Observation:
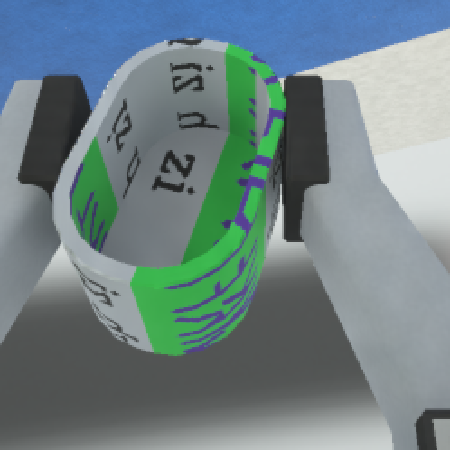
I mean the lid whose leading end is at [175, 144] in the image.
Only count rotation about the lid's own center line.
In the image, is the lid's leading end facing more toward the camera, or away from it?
Toward
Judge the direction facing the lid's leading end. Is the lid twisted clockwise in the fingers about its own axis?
Yes
